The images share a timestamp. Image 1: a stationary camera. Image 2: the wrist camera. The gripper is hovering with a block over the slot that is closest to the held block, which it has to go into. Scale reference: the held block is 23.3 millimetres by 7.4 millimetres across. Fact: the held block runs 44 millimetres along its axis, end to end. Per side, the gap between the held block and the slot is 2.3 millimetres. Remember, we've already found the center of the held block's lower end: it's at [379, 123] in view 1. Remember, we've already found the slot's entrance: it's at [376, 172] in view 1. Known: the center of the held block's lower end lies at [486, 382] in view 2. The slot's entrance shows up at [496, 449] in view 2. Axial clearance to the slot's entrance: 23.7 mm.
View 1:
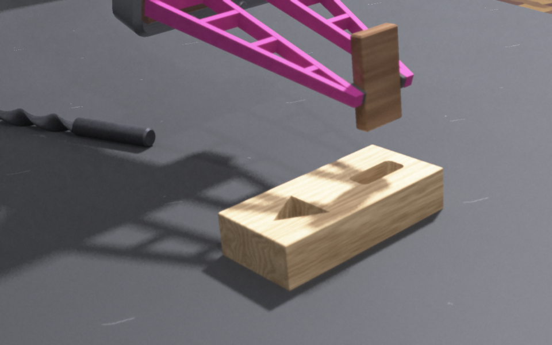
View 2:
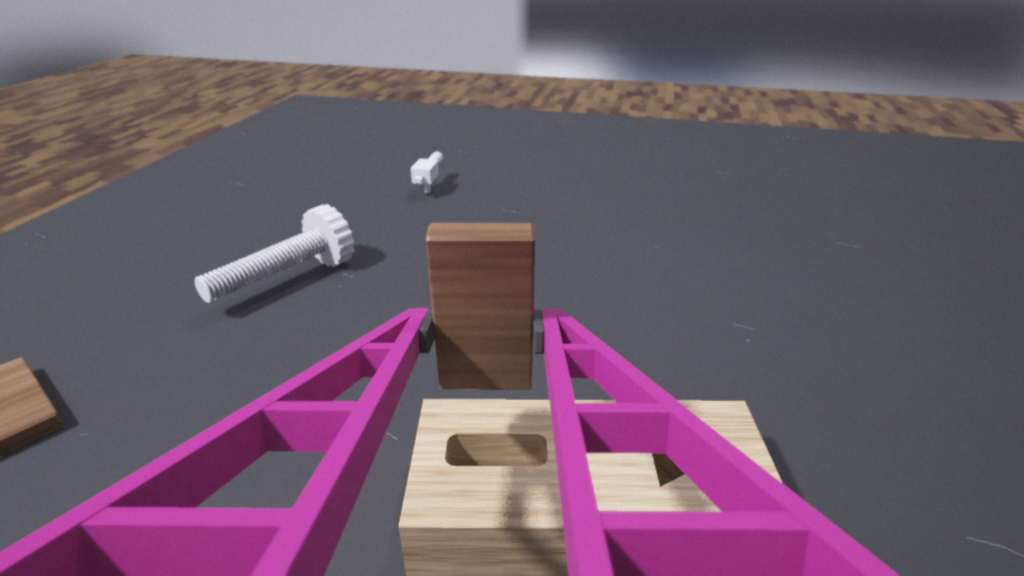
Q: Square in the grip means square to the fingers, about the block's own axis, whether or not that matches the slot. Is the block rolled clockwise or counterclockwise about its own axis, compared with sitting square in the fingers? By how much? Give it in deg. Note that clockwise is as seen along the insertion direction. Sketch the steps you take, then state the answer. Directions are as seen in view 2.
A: Across its bottom, its midline runs from [443, 381] to [528, 382]
Square in the fingers, that would run from [443, 381] to [528, 382]
So it's rolled about 0°
Answer: 0 degrees
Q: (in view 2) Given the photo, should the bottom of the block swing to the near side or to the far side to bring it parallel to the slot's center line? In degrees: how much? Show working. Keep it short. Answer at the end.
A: If it were straight, the block would be seen about 49° from end-on
It's seen about 48° from end-on
Its rear end leans 49 - 48 = 1° to the near side, so its bottom points to the far side
Answer: 1 degree to the near side
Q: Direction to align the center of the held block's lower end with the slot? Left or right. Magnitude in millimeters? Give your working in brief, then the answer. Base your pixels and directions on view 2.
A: Bottom at [486, 382], slot at [496, 449]
Gap along the axis ≈ 23.7 mm
Pushed straight in, it lands at [488, 447]
Its miss has a component of 8.1 px left
Scale that way ≈ 3.63 px/mm
Offset = 8.1 / 3.63 = 2.2 mm
Answer: 2.2 mm right
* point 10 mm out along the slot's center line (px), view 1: [376, 152]
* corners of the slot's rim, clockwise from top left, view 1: [346, 178], [387, 159], [406, 165], [365, 185]
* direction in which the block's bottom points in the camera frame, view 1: [0.10, 0.92, 0.39]
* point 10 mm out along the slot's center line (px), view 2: [495, 423]
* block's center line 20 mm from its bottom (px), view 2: [484, 319]
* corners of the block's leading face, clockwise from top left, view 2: [444, 374], [528, 374], [528, 390], [442, 389]
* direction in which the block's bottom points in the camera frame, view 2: [0.00, 0.83, 0.55]
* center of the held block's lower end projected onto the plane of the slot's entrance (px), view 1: [381, 170]
